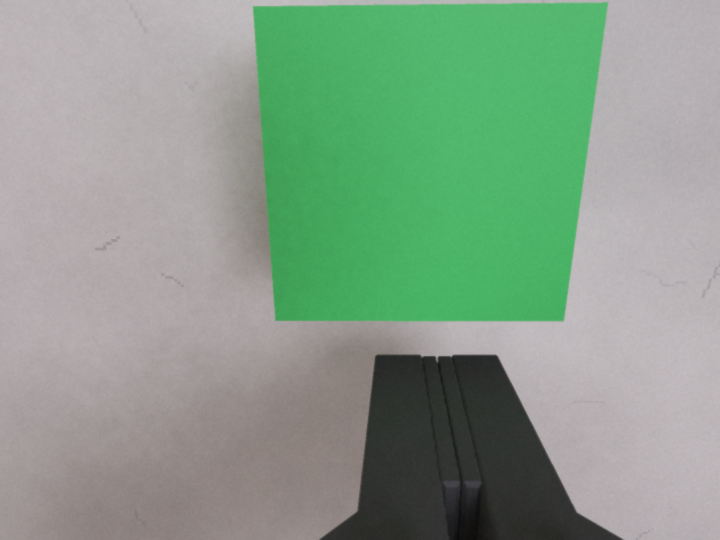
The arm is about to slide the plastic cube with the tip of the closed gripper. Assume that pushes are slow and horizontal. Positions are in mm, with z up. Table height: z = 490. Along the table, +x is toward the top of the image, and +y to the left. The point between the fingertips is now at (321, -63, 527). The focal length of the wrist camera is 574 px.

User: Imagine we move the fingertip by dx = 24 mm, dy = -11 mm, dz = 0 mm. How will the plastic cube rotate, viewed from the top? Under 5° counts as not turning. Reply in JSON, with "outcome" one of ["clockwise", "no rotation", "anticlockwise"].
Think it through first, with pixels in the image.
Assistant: The push goes from (434, 403) to (514, 267).
In the image, it goes mostly up.
The center of mass is at (413, 150). Projected to the push's height, it's at (420, 170).
The push's line passes right of the center of mass.
Pushing up, right of the center of mass, turns it counterclockwise.
Answer: {"outcome": "anticlockwise"}

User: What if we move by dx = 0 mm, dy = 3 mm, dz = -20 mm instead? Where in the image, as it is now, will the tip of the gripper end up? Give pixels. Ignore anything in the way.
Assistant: (407, 343)

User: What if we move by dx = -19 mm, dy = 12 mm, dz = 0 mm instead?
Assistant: (364, 492)

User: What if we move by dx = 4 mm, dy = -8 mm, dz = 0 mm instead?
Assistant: (484, 383)

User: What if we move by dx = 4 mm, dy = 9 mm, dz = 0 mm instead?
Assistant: (380, 380)

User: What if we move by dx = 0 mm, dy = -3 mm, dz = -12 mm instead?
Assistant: (444, 364)

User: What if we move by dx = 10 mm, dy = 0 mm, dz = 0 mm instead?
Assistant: (437, 349)

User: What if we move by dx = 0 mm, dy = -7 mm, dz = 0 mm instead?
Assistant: (476, 403)
